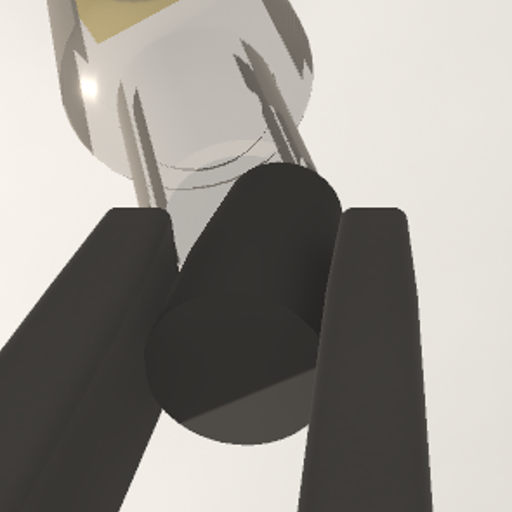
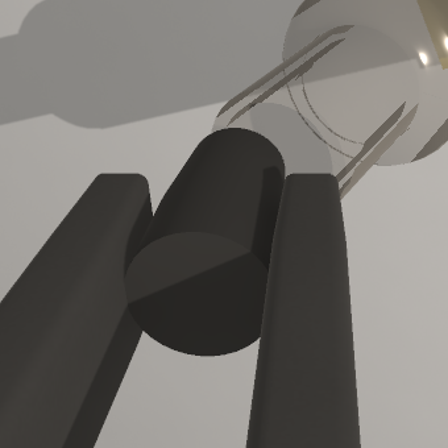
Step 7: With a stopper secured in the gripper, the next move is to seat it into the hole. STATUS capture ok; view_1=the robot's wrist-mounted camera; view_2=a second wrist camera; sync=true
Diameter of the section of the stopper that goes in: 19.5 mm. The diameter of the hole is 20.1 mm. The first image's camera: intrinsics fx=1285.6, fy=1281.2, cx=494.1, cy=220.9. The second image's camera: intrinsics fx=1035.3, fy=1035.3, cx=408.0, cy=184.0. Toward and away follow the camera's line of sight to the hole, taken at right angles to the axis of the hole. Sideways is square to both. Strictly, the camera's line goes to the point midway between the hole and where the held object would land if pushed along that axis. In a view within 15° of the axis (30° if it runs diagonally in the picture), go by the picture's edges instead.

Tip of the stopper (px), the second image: [238, 169]
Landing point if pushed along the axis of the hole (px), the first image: [280, 203]
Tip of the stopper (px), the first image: [284, 213]
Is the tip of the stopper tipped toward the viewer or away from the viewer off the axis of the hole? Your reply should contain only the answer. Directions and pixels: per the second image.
Away
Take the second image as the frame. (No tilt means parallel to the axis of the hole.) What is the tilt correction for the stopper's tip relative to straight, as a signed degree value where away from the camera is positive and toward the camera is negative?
-12°
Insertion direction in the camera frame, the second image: [0.33, -0.41, 0.85]
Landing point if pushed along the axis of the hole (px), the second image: [246, 163]
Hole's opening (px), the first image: [239, 220]
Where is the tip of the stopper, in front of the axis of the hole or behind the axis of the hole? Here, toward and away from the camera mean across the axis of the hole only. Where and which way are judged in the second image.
Behind
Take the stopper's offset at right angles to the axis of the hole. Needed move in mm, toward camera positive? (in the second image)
5.2 mm
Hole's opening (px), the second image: [276, 159]
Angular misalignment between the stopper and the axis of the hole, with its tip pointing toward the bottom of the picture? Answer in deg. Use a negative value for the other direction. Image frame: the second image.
-16
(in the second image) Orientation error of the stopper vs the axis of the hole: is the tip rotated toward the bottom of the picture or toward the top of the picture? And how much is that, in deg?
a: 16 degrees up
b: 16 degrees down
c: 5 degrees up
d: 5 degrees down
a
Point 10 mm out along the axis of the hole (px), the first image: [252, 260]
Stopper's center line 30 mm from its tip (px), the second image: [207, 272]
